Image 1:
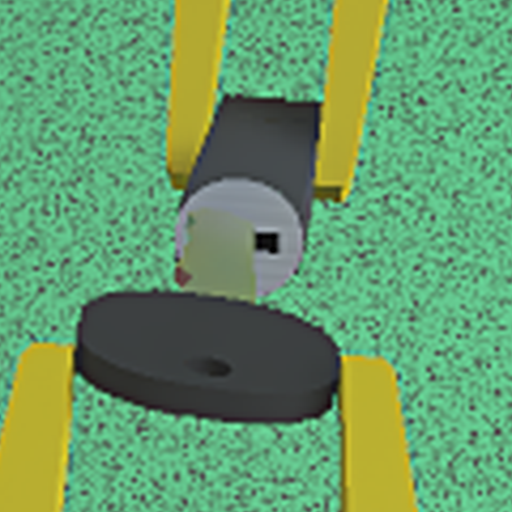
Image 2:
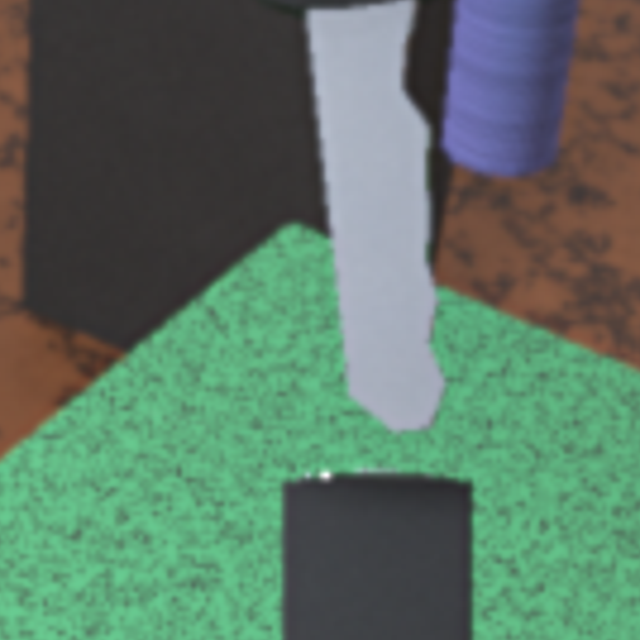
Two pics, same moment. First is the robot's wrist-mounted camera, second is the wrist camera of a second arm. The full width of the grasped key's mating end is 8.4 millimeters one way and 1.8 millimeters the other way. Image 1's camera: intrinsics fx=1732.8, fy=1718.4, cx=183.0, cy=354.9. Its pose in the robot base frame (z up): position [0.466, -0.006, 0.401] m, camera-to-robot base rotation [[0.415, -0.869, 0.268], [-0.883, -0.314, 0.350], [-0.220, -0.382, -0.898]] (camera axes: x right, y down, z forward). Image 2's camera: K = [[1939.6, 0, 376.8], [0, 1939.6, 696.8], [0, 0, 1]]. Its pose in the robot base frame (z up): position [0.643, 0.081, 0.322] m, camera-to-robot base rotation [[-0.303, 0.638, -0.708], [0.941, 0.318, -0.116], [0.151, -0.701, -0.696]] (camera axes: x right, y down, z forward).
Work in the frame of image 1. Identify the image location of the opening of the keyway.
[238, 240]
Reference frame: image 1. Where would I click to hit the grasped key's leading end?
[213, 216]
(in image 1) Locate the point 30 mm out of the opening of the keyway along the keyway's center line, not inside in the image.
[203, 358]
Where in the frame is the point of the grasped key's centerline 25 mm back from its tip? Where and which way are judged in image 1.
[209, 290]
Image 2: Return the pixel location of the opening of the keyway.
[377, 488]
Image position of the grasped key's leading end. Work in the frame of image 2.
[412, 430]
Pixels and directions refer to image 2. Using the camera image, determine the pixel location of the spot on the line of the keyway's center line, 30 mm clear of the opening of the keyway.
[377, 93]
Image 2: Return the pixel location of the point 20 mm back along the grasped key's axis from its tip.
[382, 153]
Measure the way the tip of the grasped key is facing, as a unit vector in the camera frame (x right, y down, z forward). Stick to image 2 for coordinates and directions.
[0.11, 0.99, 0.04]
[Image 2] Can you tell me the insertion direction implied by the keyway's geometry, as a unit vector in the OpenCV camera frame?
[0.00, 1.00, -0.06]
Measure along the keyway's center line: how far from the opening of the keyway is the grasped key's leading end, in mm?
3.6 mm
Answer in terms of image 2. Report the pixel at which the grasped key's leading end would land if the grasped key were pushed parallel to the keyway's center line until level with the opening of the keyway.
[412, 479]
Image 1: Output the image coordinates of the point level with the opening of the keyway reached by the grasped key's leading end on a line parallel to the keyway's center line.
[217, 205]
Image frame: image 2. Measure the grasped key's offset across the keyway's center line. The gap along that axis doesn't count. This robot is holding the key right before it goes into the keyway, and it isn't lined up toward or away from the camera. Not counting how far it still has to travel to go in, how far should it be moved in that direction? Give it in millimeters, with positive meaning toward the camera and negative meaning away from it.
-4.0 mm
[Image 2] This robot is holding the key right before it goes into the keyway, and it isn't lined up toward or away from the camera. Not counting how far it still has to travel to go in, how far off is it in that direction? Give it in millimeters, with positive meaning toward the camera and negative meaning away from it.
+4.0 mm
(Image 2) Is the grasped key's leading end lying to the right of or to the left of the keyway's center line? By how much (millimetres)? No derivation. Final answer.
right, 2.6 mm
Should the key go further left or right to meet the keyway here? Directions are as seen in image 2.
left
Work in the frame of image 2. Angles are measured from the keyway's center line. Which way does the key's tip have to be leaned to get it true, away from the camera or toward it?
Toward
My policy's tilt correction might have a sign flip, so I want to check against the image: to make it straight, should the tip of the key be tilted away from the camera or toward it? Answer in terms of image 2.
The tip should be tilted toward the camera.
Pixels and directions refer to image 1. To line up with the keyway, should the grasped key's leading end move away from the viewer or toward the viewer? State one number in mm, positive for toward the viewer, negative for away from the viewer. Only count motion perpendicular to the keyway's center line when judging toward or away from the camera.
-3.3
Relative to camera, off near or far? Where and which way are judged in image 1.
Near
